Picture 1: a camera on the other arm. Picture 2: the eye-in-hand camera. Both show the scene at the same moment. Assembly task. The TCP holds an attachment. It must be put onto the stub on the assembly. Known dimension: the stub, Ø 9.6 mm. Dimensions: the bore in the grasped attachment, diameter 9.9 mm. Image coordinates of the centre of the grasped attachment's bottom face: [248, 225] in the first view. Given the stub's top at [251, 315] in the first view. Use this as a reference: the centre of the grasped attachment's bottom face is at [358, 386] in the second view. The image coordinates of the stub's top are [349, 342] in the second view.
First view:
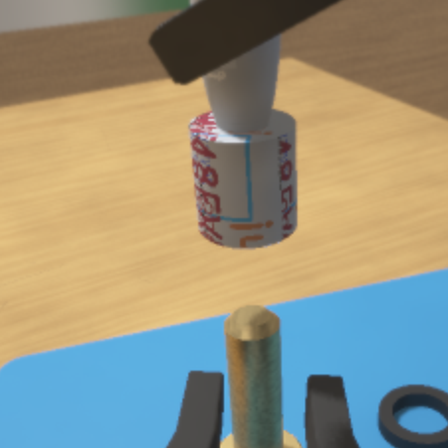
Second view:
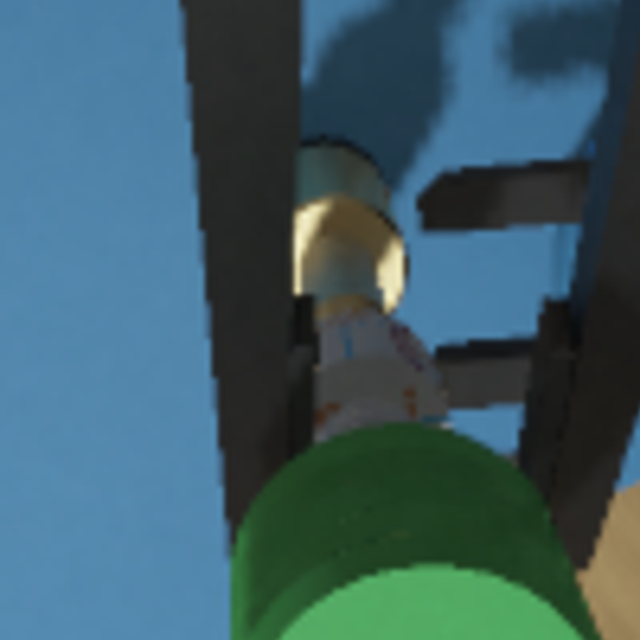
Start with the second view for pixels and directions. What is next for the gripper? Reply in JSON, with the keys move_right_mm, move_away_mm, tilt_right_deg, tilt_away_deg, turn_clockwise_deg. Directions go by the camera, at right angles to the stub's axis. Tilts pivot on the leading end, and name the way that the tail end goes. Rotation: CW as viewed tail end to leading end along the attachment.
{"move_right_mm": 0.0, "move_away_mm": 0.2, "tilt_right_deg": 0, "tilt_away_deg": 0, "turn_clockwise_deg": 0}
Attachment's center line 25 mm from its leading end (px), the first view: [239, 61]
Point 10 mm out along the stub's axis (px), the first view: [249, 263]
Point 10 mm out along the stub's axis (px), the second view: [354, 368]
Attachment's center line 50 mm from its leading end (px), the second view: [395, 577]
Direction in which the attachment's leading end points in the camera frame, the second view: [-0.01, -0.40, 0.92]
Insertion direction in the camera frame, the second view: [-0.01, -0.40, 0.92]
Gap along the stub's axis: 17 mm
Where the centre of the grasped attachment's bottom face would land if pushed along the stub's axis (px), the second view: [349, 340]
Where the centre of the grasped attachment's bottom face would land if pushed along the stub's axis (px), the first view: [252, 315]
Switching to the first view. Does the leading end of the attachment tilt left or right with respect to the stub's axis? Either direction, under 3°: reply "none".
none
